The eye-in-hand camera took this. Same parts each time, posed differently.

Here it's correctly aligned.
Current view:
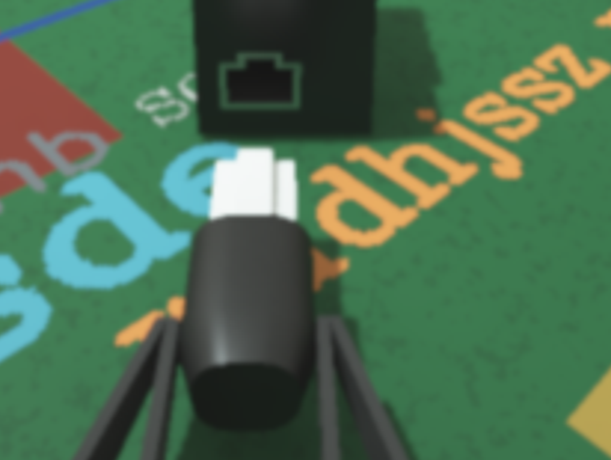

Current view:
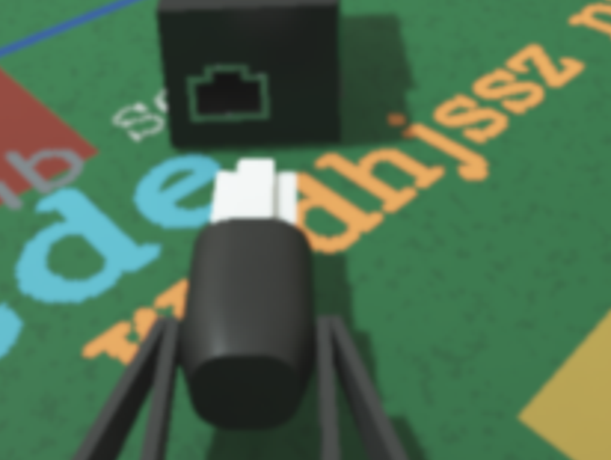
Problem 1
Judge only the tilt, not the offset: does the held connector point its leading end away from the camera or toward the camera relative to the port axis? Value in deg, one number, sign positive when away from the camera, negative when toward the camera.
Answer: 4
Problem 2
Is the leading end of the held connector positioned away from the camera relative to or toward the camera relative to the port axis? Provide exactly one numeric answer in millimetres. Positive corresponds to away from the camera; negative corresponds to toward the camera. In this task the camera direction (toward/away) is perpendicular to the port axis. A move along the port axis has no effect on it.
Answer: -1.9

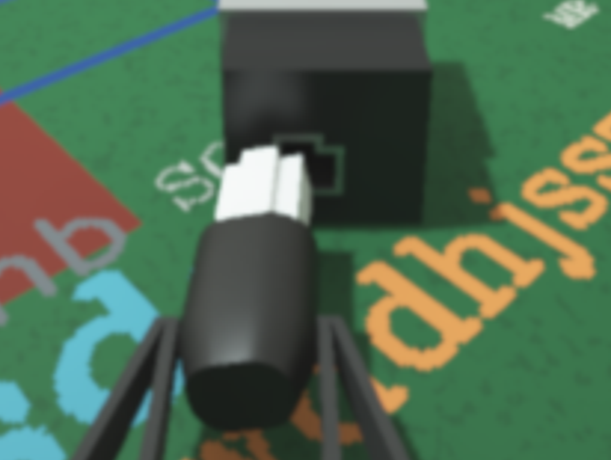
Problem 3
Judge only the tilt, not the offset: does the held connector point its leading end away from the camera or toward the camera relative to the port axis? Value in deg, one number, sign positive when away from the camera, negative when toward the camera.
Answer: 0
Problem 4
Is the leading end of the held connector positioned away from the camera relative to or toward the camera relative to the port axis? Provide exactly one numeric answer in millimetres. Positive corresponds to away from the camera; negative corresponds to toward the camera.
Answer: -2.6

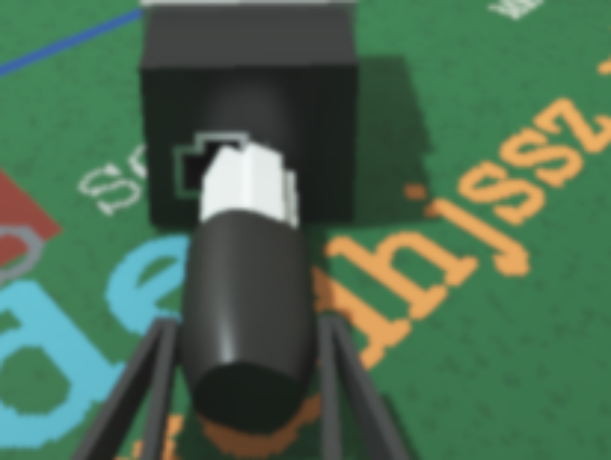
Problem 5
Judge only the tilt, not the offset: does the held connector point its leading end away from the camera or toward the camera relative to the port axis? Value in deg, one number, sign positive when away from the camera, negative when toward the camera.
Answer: -1
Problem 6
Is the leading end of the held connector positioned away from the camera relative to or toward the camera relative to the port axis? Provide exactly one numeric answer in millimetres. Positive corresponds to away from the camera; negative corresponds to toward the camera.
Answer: 0.1
